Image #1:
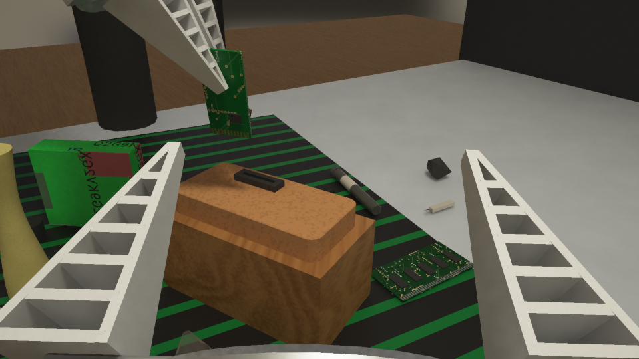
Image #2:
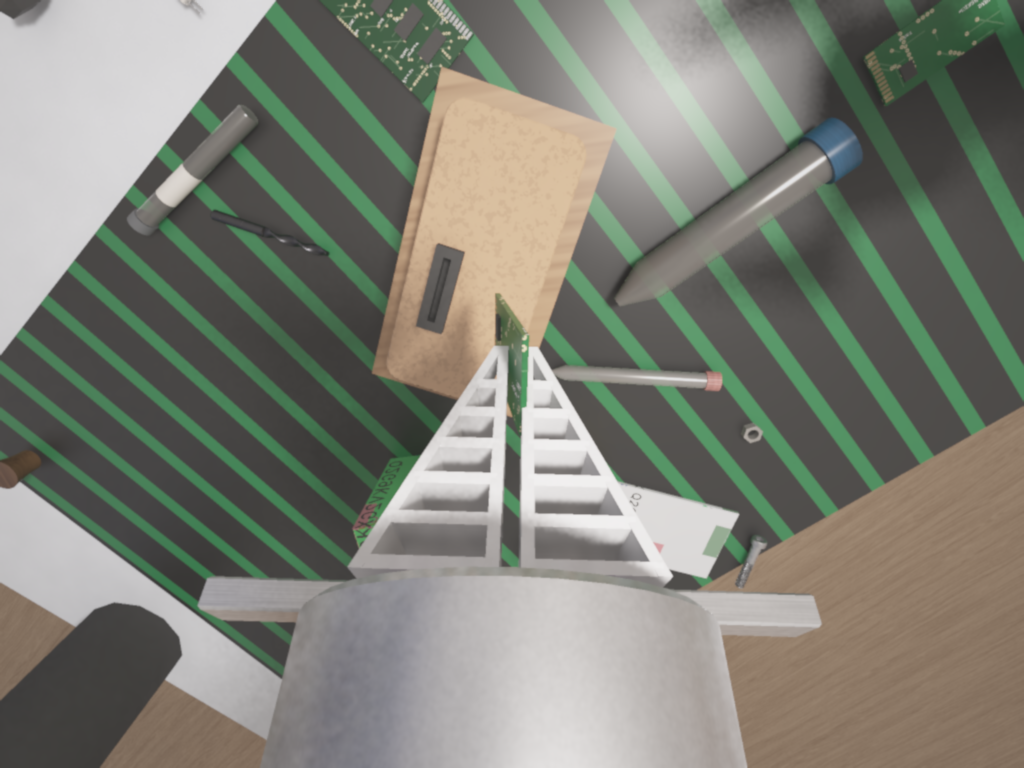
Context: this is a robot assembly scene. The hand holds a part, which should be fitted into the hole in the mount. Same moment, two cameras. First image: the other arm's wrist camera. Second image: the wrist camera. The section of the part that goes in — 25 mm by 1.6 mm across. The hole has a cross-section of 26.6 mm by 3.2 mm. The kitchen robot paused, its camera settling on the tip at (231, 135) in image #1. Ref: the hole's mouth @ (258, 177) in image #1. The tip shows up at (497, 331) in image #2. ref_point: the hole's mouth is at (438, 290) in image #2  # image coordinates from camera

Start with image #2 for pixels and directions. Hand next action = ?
Tilt the part's back end 11.7° left, pivoting on its tip. Twist it 16.3° clockwise, as seen from its back end. Shift the part 26.5 mm left and 4.9 mm toward the top of the picture. Then guide it straight in.

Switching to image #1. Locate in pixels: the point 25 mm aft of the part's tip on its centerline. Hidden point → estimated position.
(225, 97)

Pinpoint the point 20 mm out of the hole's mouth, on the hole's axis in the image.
(257, 149)

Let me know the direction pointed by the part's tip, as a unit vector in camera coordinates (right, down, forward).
[0.01, 0.78, 0.62]

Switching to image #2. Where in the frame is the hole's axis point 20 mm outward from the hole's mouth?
(428, 302)

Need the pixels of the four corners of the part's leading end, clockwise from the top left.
(495, 293), (500, 292), (499, 367), (494, 367)

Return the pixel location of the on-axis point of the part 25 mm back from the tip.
(507, 353)

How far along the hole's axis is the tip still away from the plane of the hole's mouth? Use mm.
39.7 mm

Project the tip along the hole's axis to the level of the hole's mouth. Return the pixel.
(505, 303)

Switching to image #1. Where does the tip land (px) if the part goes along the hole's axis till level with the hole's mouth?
(236, 194)

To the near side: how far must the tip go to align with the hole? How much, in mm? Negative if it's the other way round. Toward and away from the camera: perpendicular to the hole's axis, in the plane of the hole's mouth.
-22.5

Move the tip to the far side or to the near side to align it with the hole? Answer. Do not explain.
Far side

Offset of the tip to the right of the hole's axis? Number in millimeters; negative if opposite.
-14.9

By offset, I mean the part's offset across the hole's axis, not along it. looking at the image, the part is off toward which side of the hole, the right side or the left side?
the left side
